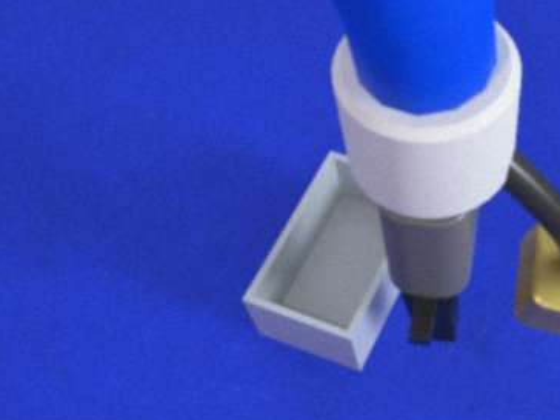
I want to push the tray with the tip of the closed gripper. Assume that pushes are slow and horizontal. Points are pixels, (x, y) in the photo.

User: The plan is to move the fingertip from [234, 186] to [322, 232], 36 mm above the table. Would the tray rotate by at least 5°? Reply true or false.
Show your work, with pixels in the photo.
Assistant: In the photo, it goes mostly right.
The center of mass is at [346, 262]. Projected to the push's height, it's at [341, 245].
The push's line passes through the center of mass.
Pushing right, through the center of mass, slides it with almost no turn.
Answer: false
